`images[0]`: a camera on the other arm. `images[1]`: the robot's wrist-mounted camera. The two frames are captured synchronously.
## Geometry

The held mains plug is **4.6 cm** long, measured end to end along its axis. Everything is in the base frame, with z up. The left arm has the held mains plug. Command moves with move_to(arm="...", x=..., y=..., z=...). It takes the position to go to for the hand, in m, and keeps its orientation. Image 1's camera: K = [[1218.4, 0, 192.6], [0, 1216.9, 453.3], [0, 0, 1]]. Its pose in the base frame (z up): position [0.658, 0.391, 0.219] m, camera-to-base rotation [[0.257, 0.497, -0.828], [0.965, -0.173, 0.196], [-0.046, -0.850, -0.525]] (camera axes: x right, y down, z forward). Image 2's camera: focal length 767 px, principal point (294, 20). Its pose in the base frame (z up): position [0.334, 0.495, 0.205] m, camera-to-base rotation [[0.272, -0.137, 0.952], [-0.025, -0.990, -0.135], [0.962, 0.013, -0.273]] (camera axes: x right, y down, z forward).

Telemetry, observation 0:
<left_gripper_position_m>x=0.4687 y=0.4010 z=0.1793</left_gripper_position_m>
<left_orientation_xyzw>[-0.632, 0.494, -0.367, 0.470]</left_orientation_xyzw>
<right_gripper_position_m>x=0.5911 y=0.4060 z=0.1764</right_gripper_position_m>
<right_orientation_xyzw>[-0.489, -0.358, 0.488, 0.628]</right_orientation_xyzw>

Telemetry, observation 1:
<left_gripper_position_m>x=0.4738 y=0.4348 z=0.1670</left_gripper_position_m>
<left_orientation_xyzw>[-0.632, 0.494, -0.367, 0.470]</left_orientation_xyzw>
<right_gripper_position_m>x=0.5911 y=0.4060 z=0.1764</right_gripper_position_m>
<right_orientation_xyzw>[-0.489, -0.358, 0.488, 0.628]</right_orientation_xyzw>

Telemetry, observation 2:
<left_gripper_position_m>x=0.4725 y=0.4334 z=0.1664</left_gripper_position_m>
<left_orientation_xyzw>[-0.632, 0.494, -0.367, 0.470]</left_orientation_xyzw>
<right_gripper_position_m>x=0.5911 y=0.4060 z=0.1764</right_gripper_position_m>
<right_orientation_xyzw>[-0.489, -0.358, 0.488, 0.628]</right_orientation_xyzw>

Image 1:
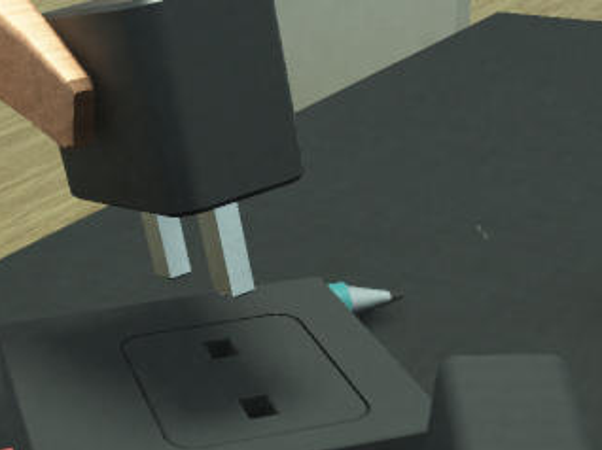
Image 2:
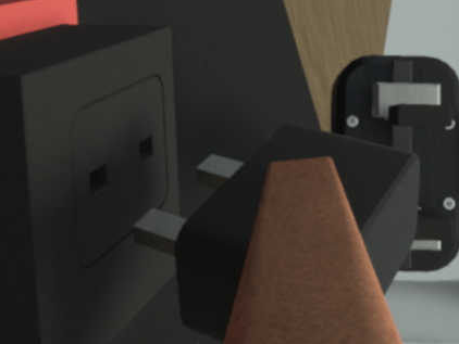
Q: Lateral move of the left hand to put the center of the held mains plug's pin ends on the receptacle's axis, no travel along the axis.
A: move_to(arm="left", x=0.4789, y=0.4373, z=0.1664)
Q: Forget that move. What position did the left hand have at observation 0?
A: x=0.4687 y=0.4010 z=0.1793
